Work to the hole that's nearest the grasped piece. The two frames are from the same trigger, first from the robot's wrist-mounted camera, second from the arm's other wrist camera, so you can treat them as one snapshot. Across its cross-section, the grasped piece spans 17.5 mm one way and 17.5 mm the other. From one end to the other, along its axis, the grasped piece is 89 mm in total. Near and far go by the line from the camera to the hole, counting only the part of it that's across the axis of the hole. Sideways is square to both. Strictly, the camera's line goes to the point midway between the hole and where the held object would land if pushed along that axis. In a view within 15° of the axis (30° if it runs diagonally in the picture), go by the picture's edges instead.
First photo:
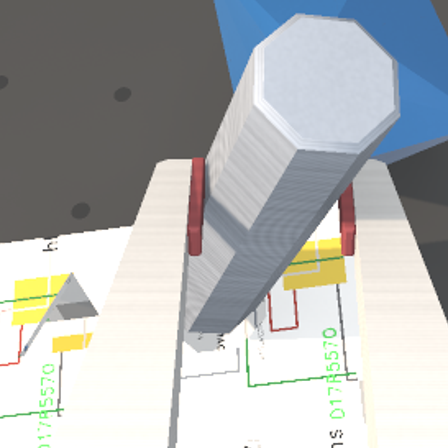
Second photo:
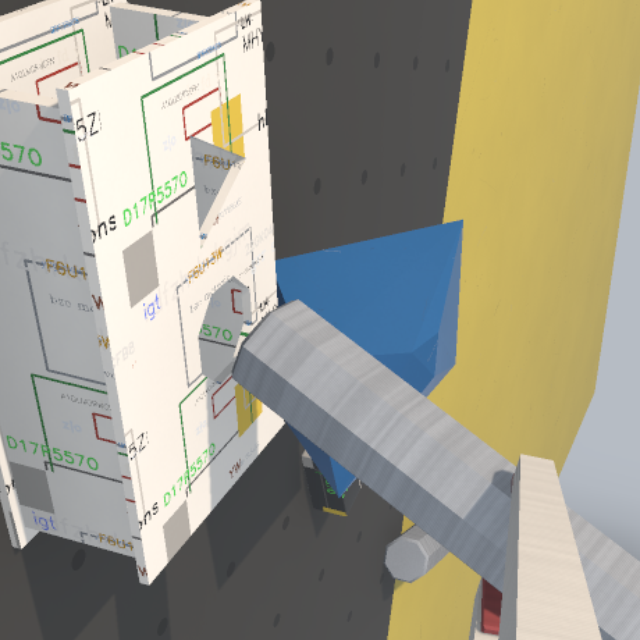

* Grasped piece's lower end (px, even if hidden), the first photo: (208, 285)
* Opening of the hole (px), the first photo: (216, 304)
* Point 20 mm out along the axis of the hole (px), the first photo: (194, 251)
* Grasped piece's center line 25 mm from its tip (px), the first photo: (233, 243)
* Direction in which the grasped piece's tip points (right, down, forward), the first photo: [-0.20, 0.44, 0.87]
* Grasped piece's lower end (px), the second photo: (266, 340)
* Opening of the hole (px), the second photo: (226, 330)
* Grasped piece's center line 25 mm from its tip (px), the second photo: (376, 426)
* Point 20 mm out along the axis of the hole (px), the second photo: (331, 354)
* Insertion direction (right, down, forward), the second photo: [-0.96, -0.22, 0.19]
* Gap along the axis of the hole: 7.8 mm
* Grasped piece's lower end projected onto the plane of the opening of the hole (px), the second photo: (226, 331)
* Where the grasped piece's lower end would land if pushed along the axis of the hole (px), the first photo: (217, 305)
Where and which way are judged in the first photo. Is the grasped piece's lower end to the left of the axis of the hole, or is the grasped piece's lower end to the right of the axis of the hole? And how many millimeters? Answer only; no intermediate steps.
0.0 mm
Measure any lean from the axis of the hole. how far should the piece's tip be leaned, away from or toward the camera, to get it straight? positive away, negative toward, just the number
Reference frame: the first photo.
-19°
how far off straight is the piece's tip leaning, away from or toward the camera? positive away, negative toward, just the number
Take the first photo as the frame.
+19°
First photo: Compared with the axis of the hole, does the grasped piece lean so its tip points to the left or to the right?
Left
